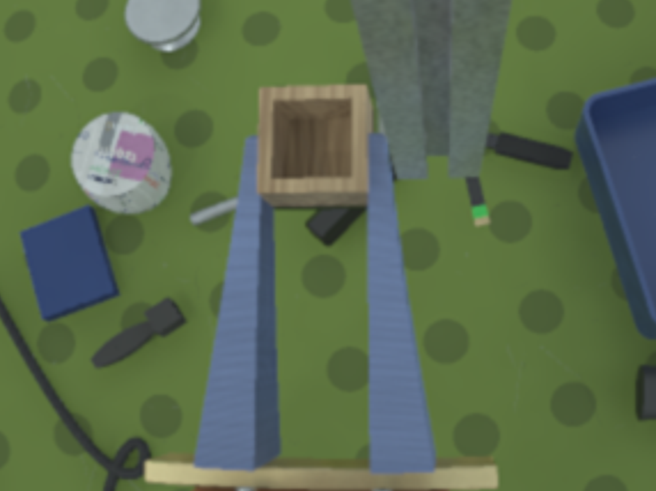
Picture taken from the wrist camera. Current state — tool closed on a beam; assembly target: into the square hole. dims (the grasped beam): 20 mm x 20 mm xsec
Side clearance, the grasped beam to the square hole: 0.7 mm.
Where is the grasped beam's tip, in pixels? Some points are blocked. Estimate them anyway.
(437, 138)

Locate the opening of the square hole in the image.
(311, 138)

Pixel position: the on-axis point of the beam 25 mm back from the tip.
(436, 111)

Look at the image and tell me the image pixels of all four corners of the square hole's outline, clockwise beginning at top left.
(272, 100), (352, 97), (352, 177), (270, 178)

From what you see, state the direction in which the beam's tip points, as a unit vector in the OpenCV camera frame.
[0.02, 0.34, 0.94]

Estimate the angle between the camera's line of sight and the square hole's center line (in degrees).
16 deg

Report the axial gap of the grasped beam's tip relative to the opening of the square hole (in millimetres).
9.9 mm

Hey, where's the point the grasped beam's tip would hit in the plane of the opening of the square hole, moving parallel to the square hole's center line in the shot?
(437, 147)

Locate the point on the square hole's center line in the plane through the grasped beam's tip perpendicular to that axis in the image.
(305, 128)

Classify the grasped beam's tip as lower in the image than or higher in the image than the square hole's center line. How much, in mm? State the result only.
Lower, 2.6 mm

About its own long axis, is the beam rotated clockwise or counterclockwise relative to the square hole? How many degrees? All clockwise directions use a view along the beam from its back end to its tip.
0 deg

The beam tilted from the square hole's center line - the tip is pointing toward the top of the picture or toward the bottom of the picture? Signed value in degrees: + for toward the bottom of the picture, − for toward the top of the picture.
0
